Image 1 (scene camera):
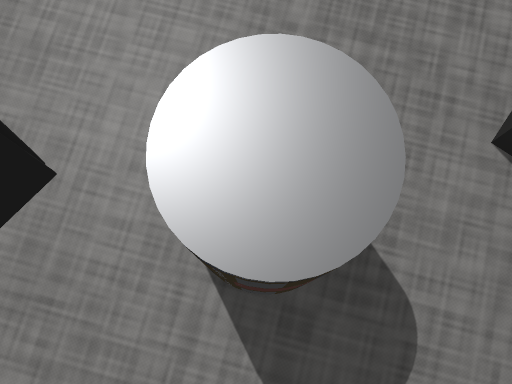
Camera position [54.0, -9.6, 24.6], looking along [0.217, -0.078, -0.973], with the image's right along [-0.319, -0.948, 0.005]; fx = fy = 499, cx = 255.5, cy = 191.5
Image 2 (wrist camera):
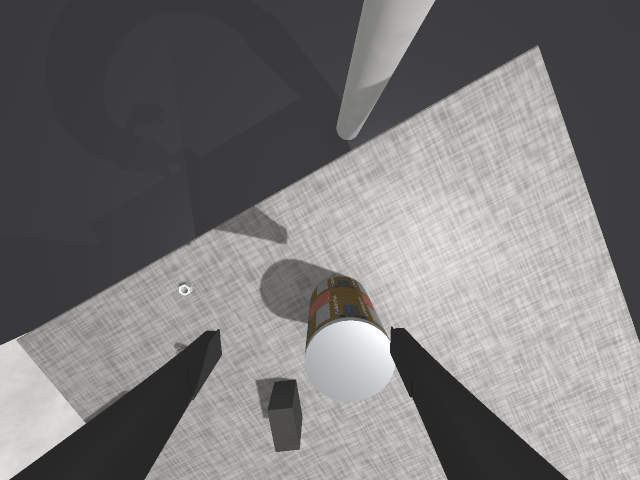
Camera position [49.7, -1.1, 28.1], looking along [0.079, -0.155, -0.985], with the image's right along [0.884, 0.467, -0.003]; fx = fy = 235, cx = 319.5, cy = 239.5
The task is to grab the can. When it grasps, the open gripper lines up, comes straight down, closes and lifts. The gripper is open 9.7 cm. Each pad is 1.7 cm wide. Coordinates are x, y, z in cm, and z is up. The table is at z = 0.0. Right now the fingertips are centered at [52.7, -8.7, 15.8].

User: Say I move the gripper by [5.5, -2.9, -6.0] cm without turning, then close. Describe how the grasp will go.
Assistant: It's held firmly, and lifts cleanly.

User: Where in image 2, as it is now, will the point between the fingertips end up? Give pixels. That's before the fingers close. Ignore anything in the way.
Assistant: [350, 353]
